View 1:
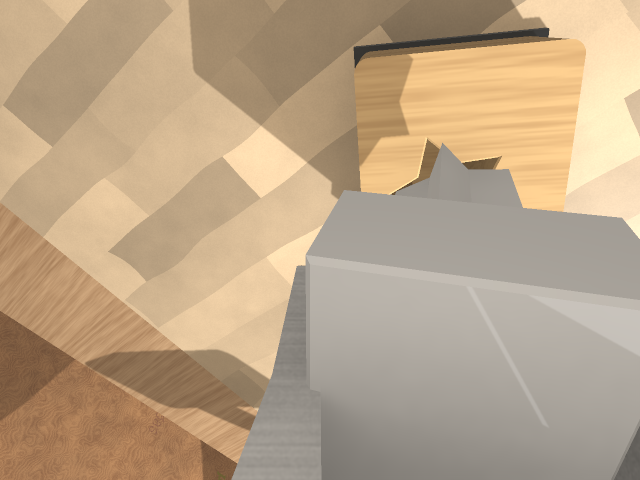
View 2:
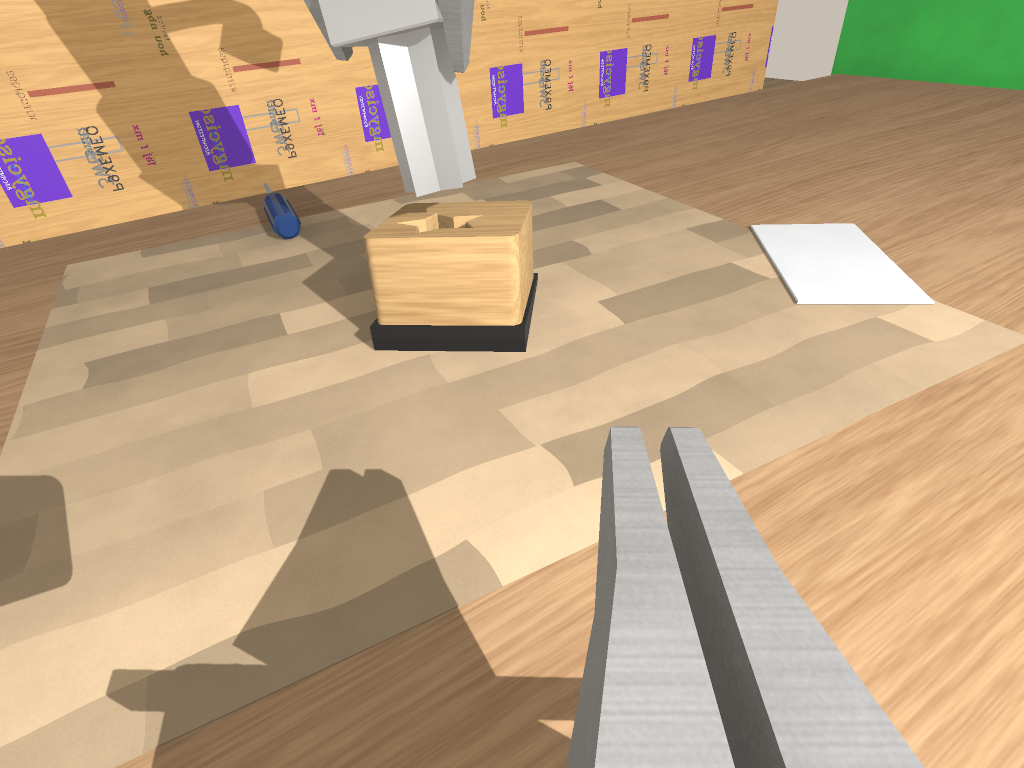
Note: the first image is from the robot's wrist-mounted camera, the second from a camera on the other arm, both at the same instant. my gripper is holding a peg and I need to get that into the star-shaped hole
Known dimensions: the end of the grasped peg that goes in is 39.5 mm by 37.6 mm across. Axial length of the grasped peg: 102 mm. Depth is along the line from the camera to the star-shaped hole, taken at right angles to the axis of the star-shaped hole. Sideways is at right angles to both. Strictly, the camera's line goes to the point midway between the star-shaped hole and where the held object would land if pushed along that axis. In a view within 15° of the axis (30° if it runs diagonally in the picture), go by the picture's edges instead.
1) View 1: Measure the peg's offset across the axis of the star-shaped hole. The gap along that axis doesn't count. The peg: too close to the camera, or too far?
Too close
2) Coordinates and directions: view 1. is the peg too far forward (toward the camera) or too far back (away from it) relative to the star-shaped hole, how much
too far forward, 4.8 mm
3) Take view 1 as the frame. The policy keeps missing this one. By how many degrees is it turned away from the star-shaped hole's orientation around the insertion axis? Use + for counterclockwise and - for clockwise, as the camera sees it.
-6°
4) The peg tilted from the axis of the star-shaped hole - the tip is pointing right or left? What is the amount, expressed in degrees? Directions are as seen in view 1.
Right, 8°
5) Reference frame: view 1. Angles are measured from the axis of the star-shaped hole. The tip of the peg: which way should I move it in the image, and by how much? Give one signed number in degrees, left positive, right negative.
8°
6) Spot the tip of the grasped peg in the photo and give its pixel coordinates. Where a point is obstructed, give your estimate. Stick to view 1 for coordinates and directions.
[453, 197]
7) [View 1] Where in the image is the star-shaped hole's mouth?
[445, 195]
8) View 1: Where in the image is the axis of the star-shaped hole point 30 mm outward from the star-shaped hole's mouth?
[457, 224]
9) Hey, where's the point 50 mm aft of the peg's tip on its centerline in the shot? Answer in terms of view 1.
[454, 264]
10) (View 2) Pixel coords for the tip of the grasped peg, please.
[440, 187]
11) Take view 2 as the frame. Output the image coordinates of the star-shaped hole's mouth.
[441, 222]
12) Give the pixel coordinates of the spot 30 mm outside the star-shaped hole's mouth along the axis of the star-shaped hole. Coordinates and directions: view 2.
[435, 163]
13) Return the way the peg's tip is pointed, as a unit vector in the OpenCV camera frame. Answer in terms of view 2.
[0.18, 0.86, 0.48]
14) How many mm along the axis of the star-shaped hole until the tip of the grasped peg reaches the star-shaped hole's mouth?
17.2 mm
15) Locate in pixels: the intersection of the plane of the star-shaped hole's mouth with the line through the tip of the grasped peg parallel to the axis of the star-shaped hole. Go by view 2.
[443, 219]
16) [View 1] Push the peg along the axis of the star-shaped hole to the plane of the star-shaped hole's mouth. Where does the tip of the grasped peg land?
[447, 182]
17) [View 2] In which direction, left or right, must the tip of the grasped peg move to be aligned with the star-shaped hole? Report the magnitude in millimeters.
Left, 1.6 mm
